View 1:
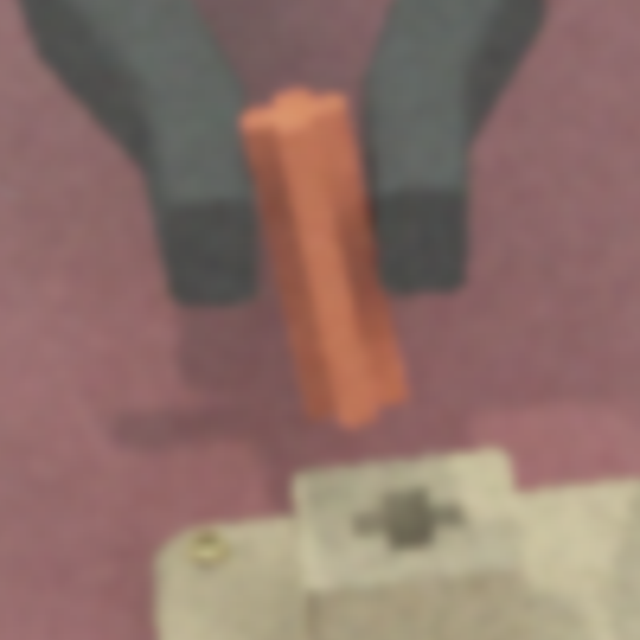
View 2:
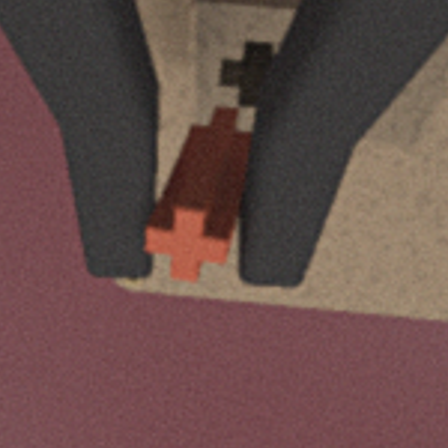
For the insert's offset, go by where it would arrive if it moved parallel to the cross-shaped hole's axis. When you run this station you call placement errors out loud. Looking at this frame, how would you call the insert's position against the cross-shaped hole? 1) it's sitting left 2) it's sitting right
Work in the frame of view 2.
1

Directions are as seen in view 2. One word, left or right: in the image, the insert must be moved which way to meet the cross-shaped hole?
right

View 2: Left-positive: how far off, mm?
4.0 mm

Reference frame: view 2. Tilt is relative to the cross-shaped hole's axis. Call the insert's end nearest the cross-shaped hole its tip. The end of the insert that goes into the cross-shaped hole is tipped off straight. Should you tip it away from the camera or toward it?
toward

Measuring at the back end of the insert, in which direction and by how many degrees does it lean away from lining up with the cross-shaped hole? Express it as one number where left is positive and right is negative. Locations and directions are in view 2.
+6°

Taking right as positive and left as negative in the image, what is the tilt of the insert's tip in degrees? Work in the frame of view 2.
6°

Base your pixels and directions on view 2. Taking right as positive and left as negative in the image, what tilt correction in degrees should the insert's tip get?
-6°

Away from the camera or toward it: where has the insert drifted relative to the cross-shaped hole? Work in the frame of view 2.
Away from it

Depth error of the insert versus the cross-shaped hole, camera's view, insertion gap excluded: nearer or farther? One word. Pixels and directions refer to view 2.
farther
